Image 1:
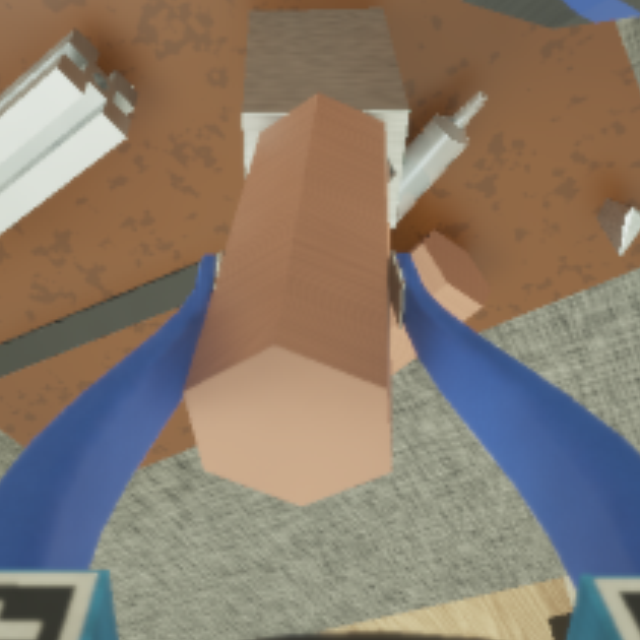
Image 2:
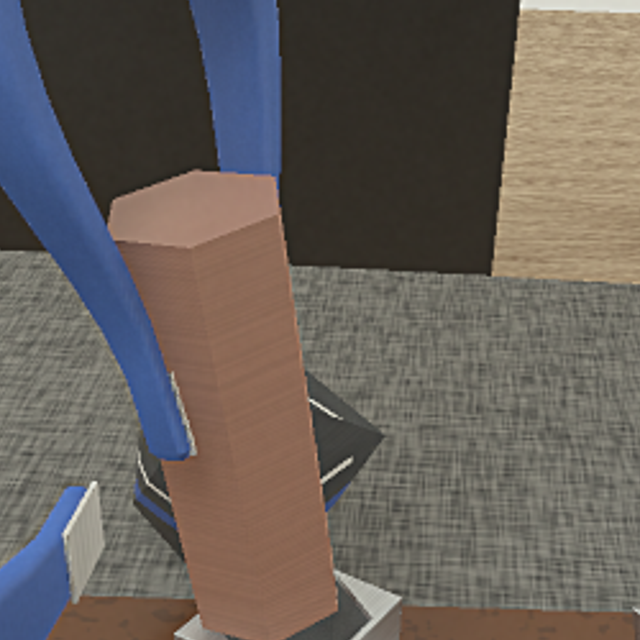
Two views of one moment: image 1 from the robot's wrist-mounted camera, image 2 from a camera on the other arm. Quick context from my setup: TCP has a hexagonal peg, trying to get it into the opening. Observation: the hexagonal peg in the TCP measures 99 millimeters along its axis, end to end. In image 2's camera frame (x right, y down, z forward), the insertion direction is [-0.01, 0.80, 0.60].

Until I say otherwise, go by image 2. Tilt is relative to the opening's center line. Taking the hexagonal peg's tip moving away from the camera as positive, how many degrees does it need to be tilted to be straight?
-2°
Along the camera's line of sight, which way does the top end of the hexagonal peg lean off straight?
Toward the camera
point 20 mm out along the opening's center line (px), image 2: [290, 548]
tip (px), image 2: [269, 593]
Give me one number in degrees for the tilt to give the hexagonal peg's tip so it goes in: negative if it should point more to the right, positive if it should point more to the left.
+8°
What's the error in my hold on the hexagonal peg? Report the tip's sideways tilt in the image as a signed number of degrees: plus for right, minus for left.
8°
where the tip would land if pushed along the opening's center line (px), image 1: [324, 153]
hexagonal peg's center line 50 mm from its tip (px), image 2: [235, 421]
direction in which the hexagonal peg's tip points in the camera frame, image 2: [0.12, 0.77, 0.63]
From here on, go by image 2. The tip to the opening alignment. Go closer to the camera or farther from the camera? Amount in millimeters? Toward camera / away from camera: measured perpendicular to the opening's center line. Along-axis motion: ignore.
closer, 4 mm
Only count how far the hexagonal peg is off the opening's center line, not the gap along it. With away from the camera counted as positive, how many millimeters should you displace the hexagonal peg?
-4 mm
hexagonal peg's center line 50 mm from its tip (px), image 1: [311, 265]
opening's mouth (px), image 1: [323, 174]
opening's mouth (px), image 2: [290, 614]
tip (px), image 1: [325, 160]
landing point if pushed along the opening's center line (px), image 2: [269, 604]
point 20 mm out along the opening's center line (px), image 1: [326, 217]
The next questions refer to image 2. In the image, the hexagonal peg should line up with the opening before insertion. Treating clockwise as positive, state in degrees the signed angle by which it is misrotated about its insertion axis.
+23°
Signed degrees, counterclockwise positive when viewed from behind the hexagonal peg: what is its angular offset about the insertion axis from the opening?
-23
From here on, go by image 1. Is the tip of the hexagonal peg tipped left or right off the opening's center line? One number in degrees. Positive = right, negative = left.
6
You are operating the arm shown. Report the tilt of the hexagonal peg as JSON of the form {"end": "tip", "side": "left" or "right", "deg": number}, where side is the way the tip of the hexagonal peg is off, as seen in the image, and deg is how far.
{"end": "tip", "side": "right", "deg": 6}
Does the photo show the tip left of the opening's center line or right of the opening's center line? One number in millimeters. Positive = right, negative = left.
1
